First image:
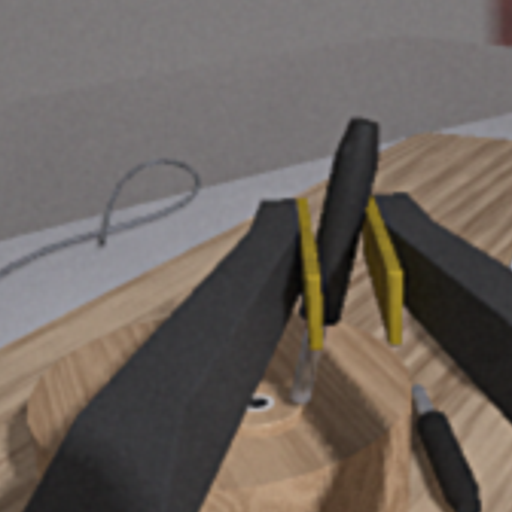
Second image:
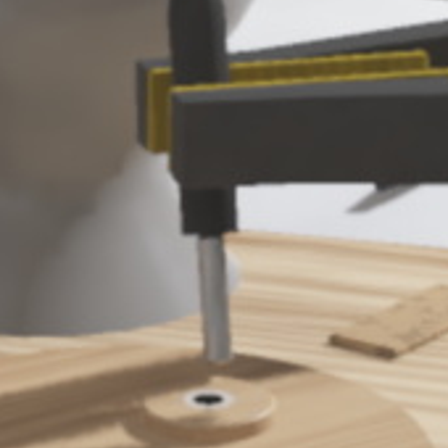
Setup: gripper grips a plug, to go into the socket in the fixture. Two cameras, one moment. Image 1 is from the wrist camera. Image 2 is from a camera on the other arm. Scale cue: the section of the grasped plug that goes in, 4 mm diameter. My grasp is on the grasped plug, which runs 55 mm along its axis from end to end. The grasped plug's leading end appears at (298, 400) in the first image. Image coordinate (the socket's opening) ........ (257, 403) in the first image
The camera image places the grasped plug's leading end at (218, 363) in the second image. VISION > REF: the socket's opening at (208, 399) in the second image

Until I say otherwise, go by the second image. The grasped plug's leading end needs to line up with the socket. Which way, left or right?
left

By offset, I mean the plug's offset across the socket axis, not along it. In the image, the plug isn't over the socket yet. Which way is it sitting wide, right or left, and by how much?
Right, 1.4 mm

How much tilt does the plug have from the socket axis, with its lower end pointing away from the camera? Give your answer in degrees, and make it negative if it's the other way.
-14.3

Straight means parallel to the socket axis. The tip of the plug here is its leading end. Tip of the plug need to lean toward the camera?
No

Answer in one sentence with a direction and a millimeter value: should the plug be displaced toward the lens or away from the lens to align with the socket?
It should be displaced 8.8 mm toward the lens.

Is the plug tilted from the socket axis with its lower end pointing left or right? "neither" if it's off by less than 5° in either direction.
neither
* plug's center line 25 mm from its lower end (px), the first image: (327, 282)
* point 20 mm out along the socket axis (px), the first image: (250, 309)
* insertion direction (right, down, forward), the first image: [0.05, 0.94, 0.34]
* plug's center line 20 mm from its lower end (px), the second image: (209, 219)
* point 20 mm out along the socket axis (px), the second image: (207, 258)
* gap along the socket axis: 1.9 mm
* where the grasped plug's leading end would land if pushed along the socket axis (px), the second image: (218, 376)
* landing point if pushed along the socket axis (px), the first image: (299, 409)

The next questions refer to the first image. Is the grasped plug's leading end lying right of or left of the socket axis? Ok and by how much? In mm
right, 8.1 mm

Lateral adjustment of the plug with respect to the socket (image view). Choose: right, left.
Left
